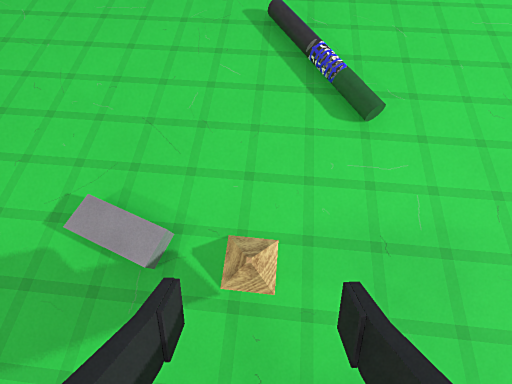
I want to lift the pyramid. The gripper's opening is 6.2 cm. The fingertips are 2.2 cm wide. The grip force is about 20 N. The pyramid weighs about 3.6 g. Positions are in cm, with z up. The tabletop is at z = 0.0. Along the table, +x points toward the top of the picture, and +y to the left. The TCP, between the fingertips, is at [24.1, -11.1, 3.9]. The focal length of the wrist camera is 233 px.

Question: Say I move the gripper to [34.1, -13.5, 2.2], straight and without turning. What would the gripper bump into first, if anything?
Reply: Nothing

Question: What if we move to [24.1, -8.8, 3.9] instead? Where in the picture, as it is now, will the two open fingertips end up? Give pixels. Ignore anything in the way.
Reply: [124, 301] and [279, 305]

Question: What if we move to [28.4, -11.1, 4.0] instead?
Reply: [193, 199] and [327, 201]

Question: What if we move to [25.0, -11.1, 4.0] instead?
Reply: [184, 279] and [337, 282]

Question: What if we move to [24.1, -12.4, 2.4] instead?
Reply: [221, 299] and [358, 303]

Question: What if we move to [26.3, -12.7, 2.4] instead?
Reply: [229, 252] and [356, 254]

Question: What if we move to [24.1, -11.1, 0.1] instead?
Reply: [204, 297] and [317, 300]

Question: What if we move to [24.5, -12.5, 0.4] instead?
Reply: [229, 291] and [345, 293]
